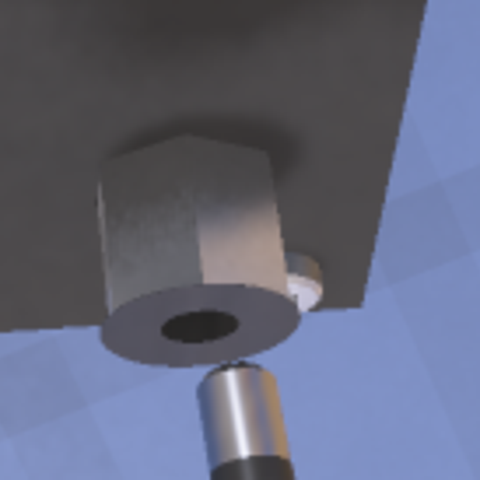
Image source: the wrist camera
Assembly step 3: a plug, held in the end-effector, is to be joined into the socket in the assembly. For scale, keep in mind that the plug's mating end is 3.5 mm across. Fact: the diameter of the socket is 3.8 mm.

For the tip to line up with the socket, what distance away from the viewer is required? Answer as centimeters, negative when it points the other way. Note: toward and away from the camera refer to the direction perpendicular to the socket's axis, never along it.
1.1
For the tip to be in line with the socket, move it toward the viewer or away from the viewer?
away
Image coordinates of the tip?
(234, 373)
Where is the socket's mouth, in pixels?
(199, 325)
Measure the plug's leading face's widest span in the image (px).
57
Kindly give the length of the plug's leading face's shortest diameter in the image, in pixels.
22
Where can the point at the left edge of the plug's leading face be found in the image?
(206, 377)
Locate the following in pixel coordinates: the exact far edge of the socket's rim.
(201, 341)
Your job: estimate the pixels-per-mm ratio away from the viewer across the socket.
8.3
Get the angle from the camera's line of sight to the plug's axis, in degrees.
69
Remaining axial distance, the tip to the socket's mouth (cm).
0.7 cm
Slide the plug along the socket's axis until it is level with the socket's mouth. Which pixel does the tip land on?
(214, 223)
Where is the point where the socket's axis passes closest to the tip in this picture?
(217, 469)
